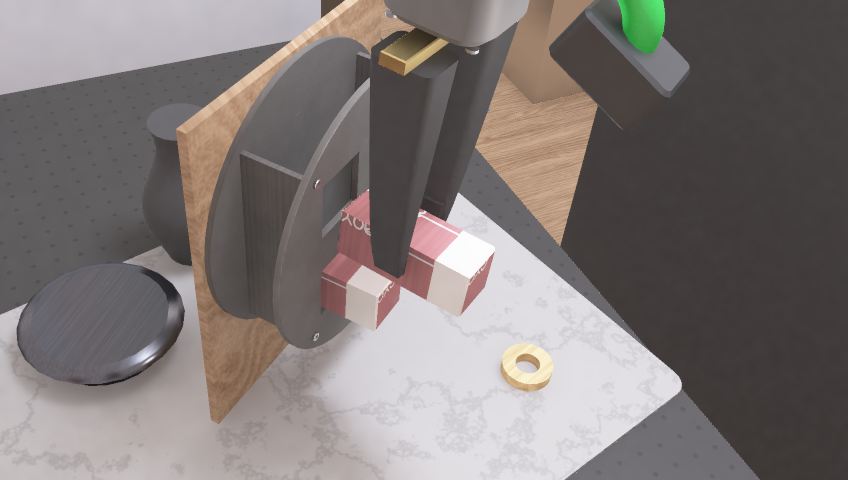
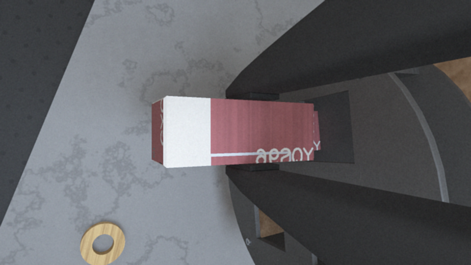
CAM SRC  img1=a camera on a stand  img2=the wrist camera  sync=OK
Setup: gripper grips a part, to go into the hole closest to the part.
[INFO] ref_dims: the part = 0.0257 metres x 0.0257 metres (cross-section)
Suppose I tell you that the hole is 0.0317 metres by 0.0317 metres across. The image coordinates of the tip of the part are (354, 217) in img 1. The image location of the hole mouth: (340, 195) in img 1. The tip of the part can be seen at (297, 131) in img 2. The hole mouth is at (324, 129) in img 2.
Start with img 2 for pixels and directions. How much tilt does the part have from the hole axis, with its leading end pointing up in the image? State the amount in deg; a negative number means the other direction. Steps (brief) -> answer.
Leading end at (297, 131)
50 mm back along its center line: (201, 131)
If it were straight, that would be at (203, 138)
The difference has a component of 7.0 px up in the image
At about 2.39 px/mm, that's 7.0 / 2.39 = 2.9 mm
Its rear end leans asin(2.9 / 50) = 3° that way, so its leading end points down in the image
Answer: -3
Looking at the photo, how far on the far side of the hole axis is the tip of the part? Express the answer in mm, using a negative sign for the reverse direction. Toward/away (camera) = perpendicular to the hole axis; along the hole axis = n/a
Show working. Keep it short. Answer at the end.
Img 2: leading end at (297, 131), hole at (324, 129)
Img 1: leading end at (354, 217), hole at (340, 195)
Let g be the gap along the axis, d the offset away from img 2's camera, and s the offset downward in img 2
s ≈ 0.4 mm
In img 2 it looks 12.8 mm out along the axis: 0.7 g + 0.71 d = 12.8
In img 1 it looks 7.1 mm across the axis (down is positive): 0.71 d - 0.7 s = 7.1
Solving: g = 7.7 mm, d = 10.4 mm
Answer: 10.4
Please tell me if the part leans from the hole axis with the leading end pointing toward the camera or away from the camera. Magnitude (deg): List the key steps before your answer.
If it were straight, the part would be seen about 50° from end-on
It's seen about 52° from end-on
Its rear end leans 52 - 50 = 2° away from the camera, so its leading end points toward the camera
Answer: 2 degrees toward
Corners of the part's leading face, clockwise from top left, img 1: (342, 210), (370, 186), (365, 223), (337, 248)
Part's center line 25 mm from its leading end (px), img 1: (397, 240)
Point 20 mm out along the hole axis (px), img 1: (377, 210)
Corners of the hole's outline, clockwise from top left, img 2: (299, 101), (348, 90), (354, 163), (304, 161)
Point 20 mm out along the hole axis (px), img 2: (291, 131)
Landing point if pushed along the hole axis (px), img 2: (309, 131)
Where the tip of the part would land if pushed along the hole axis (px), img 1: (340, 211)
